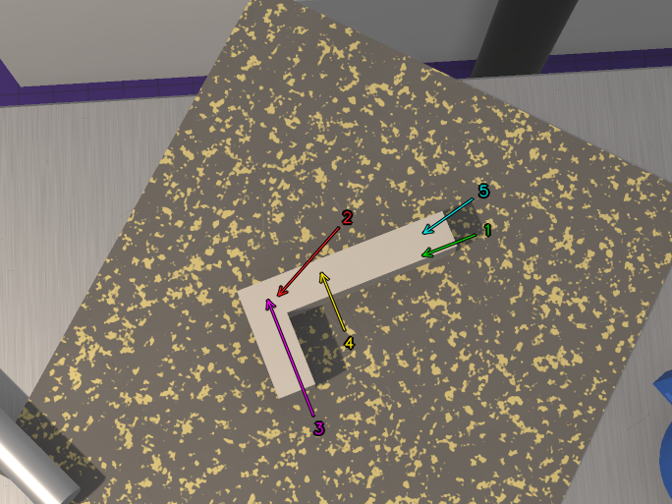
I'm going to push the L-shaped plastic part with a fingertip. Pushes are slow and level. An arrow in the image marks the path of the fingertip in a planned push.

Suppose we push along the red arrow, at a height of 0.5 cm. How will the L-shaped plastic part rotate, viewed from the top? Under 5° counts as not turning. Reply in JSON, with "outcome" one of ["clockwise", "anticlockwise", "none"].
{"outcome": "anticlockwise"}
